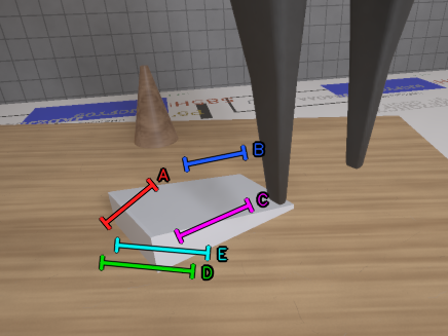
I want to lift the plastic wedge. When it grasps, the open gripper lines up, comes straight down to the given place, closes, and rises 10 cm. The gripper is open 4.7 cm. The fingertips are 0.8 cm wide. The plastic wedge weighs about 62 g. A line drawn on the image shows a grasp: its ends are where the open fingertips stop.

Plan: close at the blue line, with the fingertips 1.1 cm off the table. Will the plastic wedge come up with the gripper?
No.
